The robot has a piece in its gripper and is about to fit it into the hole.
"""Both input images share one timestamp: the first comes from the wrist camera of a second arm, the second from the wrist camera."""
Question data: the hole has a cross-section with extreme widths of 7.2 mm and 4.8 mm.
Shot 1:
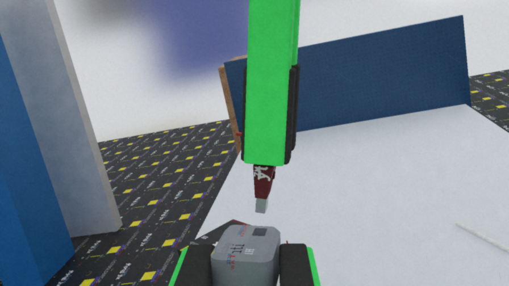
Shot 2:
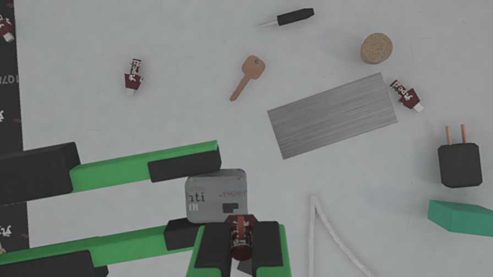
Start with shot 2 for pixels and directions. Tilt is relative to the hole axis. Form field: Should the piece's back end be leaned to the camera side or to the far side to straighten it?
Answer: The back end should be leaned 6° to the camera side.
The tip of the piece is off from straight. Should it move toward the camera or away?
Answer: away
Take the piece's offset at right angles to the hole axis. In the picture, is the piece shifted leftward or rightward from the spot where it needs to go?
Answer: It's shifted rightward.
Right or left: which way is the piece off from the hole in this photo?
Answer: It's off to the right.
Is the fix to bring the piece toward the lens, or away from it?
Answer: Away from the lens, 0.7 mm.
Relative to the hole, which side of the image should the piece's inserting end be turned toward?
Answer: Right
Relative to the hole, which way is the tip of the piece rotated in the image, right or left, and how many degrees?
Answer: Left, 3 degrees
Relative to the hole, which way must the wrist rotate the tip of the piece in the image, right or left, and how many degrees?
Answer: Right, 3 degrees
